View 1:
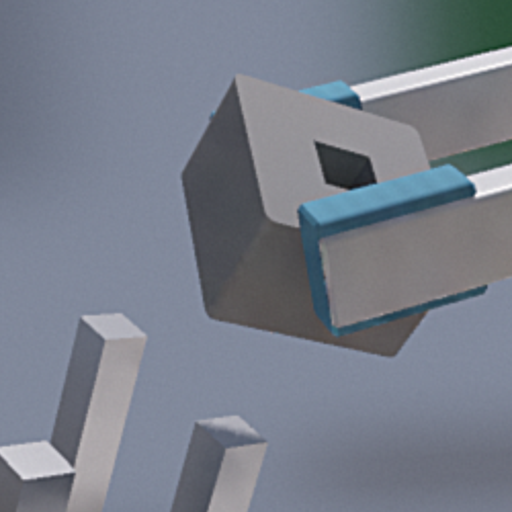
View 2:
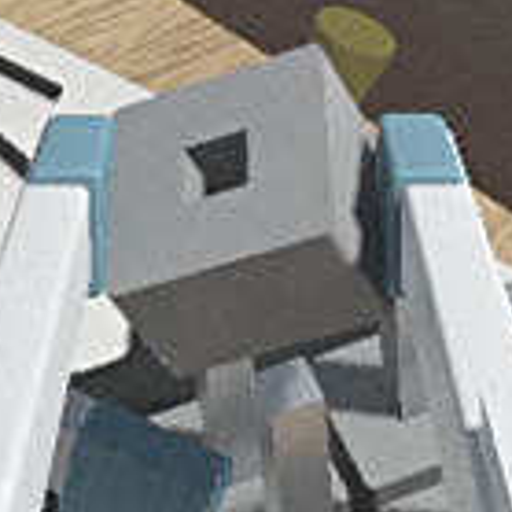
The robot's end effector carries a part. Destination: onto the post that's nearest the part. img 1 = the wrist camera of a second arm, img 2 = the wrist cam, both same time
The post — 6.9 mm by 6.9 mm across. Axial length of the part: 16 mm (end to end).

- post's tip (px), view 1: x=231, y=431
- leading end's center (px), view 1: x=286, y=264
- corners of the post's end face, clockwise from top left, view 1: x=195, y=420, x=237, y=415, x=268, y=442, x=226, y=448
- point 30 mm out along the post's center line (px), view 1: x=293, y=221
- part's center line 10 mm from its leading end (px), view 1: x=323, y=207
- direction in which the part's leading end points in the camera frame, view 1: [-0.48, 0.65, 0.58]
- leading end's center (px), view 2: x=276, y=252
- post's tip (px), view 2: x=286, y=386
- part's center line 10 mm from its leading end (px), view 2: x=239, y=200
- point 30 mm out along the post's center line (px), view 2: x=268, y=208
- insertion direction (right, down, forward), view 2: [0.08, 0.81, 0.58]
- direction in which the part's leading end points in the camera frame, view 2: [0.41, 0.68, 0.61]
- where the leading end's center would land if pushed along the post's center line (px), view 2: x=290, y=392
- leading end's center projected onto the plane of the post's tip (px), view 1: x=238, y=430
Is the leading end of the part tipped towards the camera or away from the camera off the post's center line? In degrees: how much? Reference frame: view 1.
15.8° away
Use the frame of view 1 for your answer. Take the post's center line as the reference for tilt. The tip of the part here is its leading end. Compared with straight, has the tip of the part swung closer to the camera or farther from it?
farther
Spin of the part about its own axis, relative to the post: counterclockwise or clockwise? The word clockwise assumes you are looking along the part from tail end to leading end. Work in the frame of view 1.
clockwise
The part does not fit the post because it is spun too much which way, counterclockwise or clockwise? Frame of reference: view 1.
clockwise
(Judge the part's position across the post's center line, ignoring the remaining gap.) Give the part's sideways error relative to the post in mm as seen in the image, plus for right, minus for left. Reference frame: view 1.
+0.7 mm
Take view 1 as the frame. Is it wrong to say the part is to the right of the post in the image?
No
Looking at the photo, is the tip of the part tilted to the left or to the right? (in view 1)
To the left.
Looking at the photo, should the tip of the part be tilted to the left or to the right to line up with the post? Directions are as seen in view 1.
To the right.
